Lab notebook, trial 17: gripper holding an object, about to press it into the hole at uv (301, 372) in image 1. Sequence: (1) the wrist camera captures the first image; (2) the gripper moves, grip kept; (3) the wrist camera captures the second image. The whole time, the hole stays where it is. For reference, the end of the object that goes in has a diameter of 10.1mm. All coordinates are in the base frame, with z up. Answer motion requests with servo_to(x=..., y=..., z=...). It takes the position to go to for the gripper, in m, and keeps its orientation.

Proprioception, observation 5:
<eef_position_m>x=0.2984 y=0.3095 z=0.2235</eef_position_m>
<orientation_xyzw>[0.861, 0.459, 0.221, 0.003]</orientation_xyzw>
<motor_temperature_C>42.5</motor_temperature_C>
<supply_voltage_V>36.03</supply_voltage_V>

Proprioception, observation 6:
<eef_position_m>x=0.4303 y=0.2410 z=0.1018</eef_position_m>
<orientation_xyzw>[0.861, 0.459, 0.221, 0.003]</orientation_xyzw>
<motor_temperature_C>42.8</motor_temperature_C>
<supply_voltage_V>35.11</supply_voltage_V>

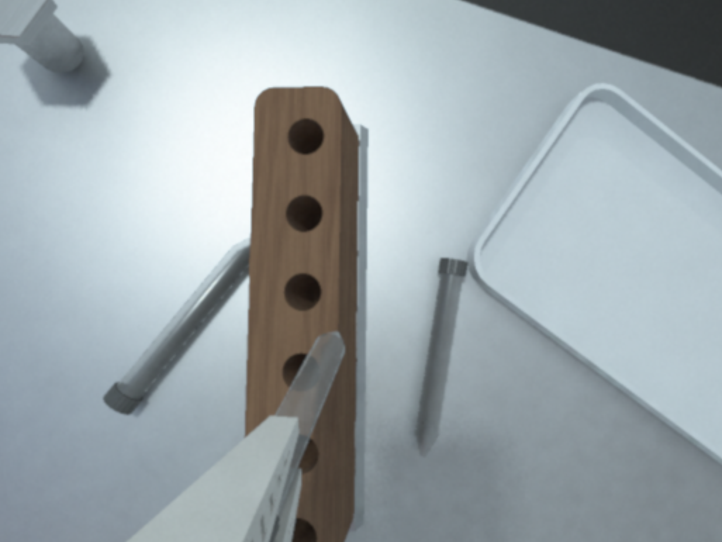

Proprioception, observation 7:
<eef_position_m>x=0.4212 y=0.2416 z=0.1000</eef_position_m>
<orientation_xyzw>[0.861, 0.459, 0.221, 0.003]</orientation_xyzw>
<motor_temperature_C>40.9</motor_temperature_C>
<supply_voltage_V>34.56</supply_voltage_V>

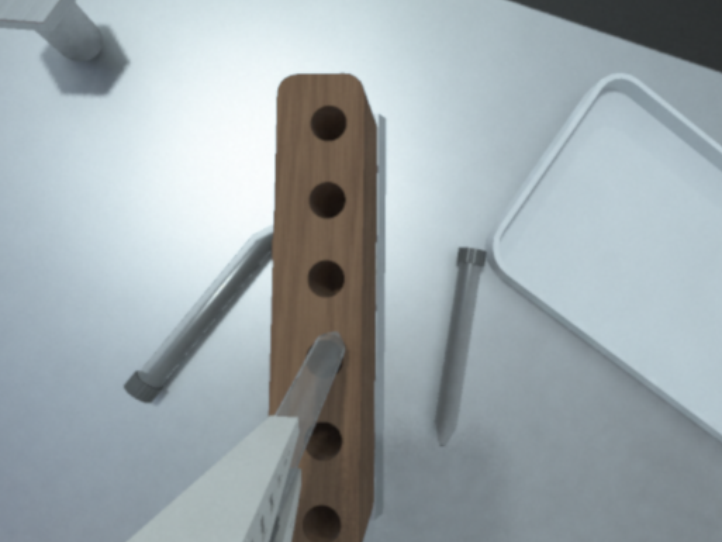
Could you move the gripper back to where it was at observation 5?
servo_to(x=0.2984, y=0.3095, z=0.2235)
